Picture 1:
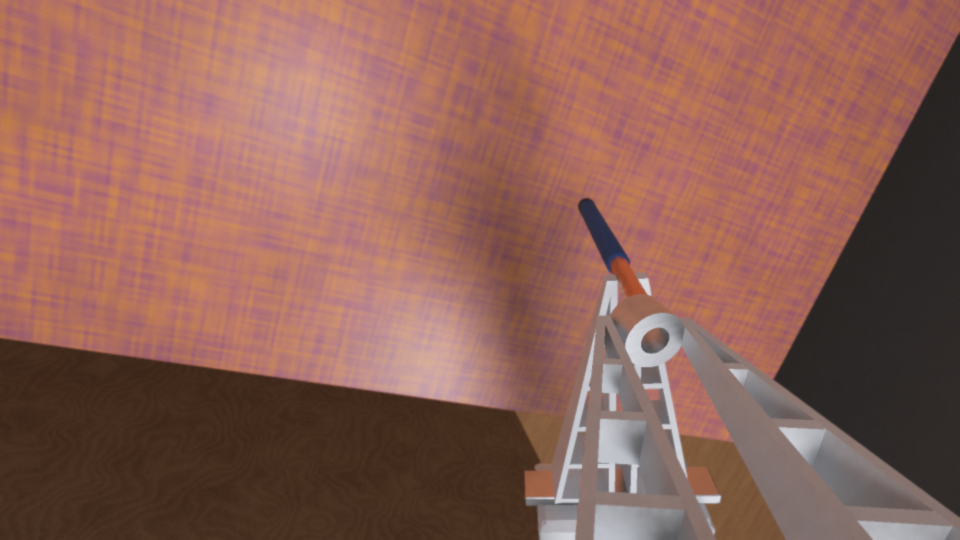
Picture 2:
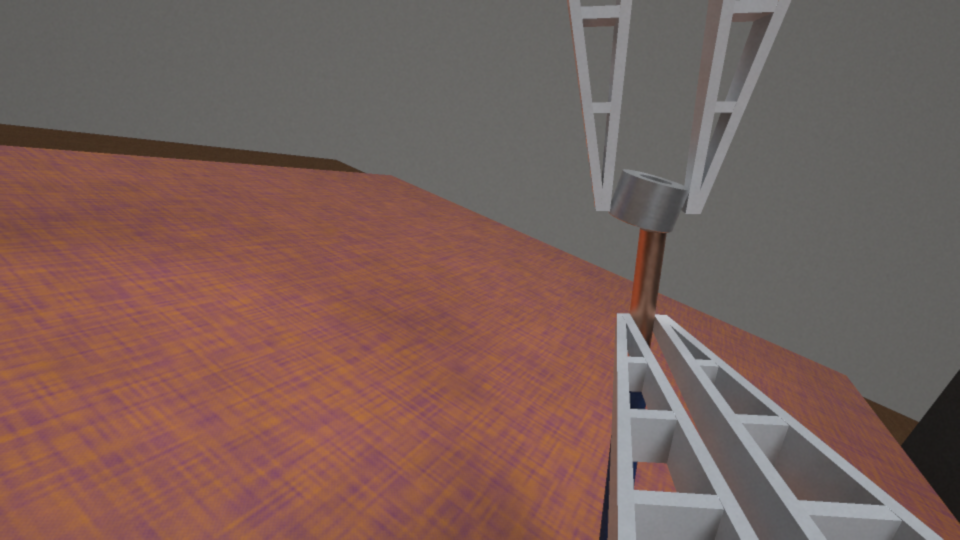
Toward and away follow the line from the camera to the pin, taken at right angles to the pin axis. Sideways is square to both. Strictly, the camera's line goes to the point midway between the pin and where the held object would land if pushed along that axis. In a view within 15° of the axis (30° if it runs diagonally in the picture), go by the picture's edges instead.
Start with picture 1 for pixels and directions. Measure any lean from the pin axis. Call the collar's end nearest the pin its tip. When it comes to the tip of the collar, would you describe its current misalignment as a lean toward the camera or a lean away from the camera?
Toward
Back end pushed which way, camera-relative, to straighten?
Toward the camera.
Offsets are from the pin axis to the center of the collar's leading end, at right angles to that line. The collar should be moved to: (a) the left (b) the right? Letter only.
b
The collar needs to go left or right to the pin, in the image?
Right
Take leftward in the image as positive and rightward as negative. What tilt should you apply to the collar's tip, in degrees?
-12°
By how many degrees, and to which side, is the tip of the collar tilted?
12° to the left
